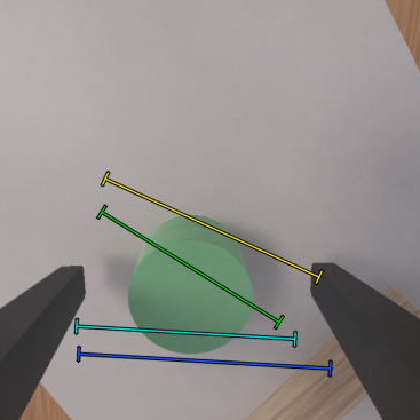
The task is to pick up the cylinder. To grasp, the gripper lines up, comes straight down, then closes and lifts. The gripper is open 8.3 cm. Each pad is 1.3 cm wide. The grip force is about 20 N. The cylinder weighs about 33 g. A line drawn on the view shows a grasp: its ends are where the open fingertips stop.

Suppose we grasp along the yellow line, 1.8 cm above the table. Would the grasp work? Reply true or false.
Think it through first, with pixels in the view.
Open fingertips: [105, 178] and [319, 277]
Way in: clear.
The fingers overlap it by 0.9 cm from their tips.
They only catch its edge, so the first finger pushes it aside.
Answer: false
